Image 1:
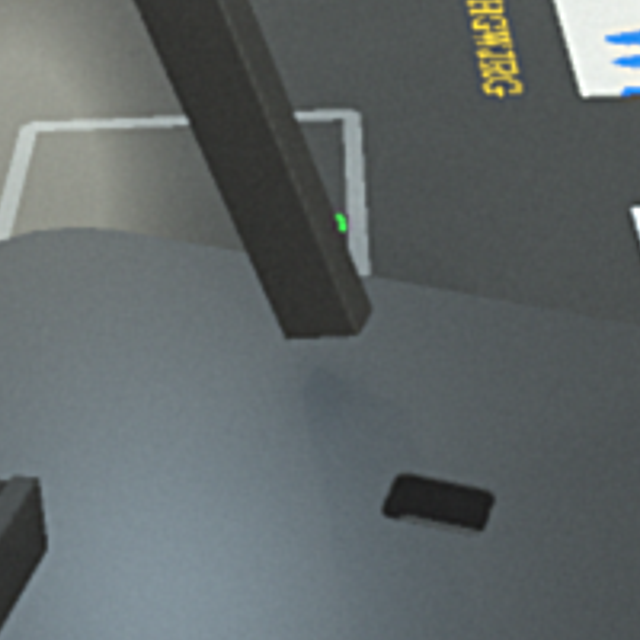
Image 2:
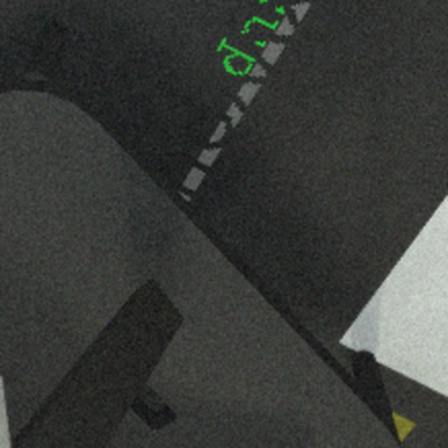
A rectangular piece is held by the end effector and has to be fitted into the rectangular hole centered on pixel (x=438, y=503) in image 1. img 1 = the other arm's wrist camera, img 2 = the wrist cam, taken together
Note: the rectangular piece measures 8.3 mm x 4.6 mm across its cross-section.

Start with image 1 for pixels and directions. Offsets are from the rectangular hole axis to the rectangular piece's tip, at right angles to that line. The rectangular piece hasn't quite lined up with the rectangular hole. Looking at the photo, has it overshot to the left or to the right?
It has overshot to the left.
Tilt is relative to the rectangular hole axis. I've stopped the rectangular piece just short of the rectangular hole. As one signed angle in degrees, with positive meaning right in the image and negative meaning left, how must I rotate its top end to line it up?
16°
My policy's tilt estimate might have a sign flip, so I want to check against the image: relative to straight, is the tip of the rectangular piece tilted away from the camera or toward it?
The tip is tilted toward the camera.
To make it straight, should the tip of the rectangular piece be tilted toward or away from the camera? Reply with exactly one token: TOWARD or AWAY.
AWAY
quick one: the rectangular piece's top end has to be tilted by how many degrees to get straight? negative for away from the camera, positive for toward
+6°
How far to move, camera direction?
21 mm toward the camera.
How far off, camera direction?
21 mm too far from the camera.
